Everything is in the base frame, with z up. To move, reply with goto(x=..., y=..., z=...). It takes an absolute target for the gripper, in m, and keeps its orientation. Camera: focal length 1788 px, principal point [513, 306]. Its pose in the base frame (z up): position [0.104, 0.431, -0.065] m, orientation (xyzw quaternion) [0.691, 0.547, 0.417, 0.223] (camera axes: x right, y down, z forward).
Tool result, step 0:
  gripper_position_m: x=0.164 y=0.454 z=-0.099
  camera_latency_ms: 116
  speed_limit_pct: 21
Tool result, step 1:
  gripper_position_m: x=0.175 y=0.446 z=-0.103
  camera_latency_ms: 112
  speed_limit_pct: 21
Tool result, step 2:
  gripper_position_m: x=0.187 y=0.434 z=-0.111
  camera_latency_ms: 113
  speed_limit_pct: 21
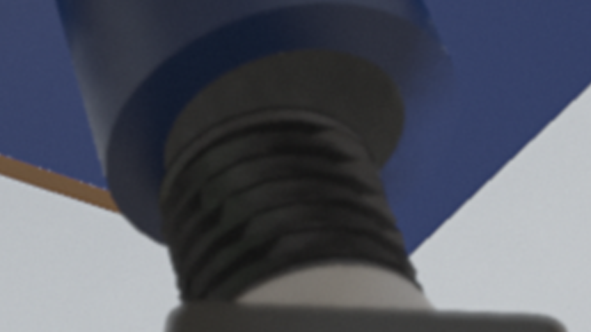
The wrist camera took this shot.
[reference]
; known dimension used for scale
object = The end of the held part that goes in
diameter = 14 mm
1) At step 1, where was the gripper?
x=0.175 y=0.446 z=-0.103
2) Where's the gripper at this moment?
x=0.187 y=0.434 z=-0.111
